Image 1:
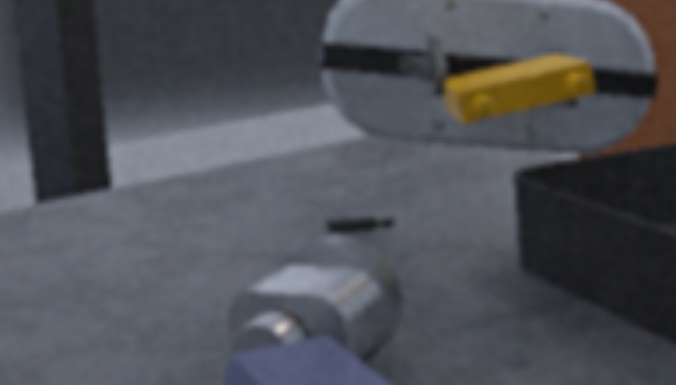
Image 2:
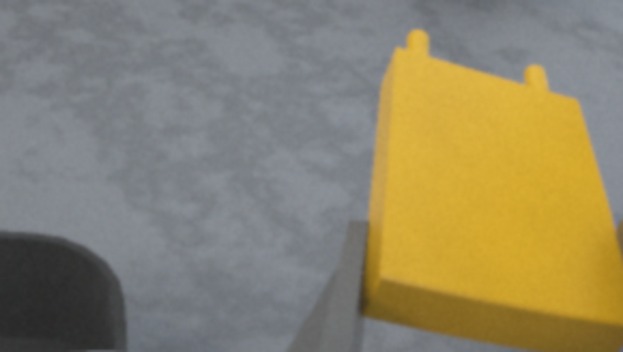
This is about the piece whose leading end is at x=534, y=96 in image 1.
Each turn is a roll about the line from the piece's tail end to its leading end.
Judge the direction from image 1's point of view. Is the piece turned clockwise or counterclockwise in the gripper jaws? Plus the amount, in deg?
Counterclockwise, 18.1 degrees
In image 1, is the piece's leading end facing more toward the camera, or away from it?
Toward
